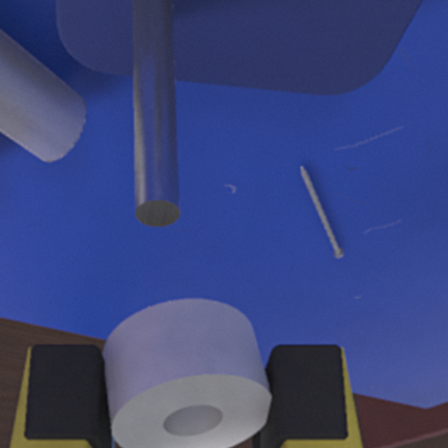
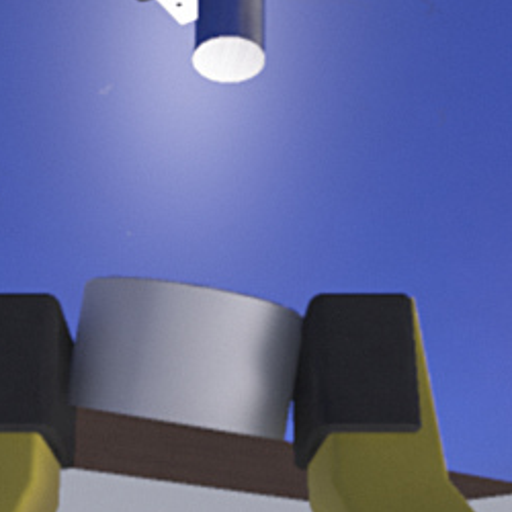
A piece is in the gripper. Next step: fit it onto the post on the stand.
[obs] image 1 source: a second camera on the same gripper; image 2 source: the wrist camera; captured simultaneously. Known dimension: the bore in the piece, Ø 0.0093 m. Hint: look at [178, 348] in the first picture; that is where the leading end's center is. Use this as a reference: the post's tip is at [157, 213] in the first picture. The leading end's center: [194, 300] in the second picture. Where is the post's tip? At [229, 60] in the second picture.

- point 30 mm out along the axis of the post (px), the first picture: [161, 366]
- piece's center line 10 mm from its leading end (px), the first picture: [189, 400]
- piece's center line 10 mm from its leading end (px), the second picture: [180, 388]
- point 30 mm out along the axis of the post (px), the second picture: [223, 301]
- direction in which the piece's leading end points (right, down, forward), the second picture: [0.16, -0.99, 0.04]
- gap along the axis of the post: 28.5 mm
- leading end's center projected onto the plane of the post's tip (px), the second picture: [202, 79]
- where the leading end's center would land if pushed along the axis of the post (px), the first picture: [173, 200]
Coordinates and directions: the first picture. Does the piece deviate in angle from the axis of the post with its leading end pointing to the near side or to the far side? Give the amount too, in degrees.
far side, 13.3 deg
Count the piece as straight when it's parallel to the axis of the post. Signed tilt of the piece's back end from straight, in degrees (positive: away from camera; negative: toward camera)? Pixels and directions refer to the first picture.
-13.3°
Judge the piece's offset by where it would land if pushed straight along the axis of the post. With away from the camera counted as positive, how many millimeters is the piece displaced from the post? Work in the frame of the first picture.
-3.9 mm
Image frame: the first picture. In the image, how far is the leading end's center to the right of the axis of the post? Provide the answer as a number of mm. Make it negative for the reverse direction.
3.0
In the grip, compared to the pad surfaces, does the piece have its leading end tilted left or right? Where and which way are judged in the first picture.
left
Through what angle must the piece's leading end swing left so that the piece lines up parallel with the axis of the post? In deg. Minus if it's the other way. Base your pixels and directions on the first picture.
-7.3
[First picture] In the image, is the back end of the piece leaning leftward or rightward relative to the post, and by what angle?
Rightward, 7.3°
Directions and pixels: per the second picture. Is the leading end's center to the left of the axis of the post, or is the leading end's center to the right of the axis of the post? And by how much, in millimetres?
left, 3.1 mm
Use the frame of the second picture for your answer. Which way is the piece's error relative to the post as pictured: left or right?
Left
